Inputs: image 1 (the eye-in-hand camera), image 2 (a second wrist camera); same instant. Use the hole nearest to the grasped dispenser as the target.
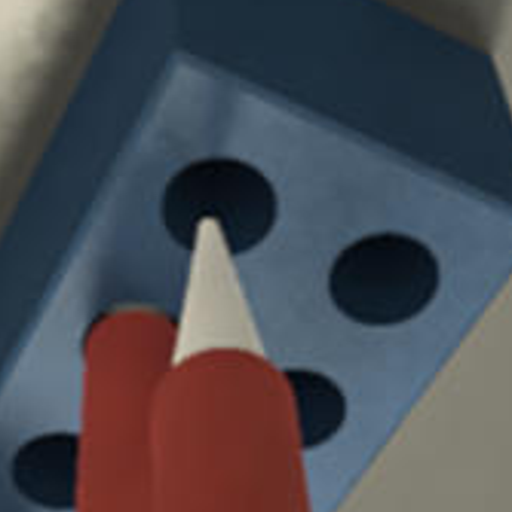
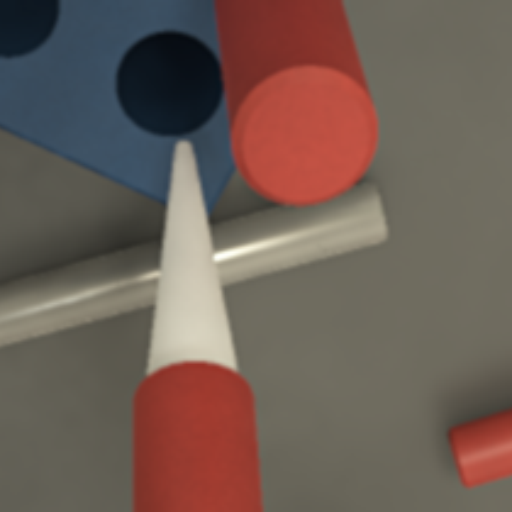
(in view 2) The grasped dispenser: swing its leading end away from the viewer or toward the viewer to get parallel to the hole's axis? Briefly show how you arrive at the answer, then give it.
Leading end at [183, 148]
50 mm back along its center line: [194, 424]
If it were straight, that would be at [198, 366]
The difference has a component of 61.0 px away from the viewer
At about 7.36 px/mm, that's 61.0 / 7.36 = 8.3 mm
Its back end leans asin(8.3 / 50) = 10° that way, so its leading end points toward the viewer
Final answer: Away
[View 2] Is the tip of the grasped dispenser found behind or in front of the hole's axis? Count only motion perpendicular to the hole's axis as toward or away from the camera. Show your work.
View 2: leading end at [183, 148], hole at [169, 85]
View 1: leading end at [209, 227], hole at [219, 208]
Let g be the gap along the axis, d the offset away from view 2's camera, and s the offset to the right in view 2
s ≈ 1.3 mm
In view 2 it looks 8.0 mm out along the axis: 0.41 g + 0.91 d - 0.01 s = 8.0
In view 1 it looks 2.2 mm out along the axis: 0.52 g - 0.86 d + 0.01 s = 2.2
Solving: g = 10.8 mm, d = 4.0 mm
Final answer: Behind
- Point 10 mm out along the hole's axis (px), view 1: [221, 250]
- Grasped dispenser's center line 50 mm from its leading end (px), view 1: [224, 425]
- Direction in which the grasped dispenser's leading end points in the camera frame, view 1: [-0.06, -0.52, 0.85]
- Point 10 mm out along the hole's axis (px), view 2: [171, 118]
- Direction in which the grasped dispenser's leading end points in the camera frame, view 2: [-0.04, -0.81, 0.58]
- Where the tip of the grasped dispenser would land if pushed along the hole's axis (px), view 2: [181, 112]
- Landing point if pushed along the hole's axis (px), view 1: [206, 182]
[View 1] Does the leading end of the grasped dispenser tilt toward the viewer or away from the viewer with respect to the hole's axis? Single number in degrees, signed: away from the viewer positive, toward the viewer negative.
+10
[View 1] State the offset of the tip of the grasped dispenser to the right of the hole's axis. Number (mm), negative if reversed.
-1.4
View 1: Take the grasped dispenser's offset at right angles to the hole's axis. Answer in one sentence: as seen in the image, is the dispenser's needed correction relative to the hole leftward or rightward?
Its needed correction is rightward.
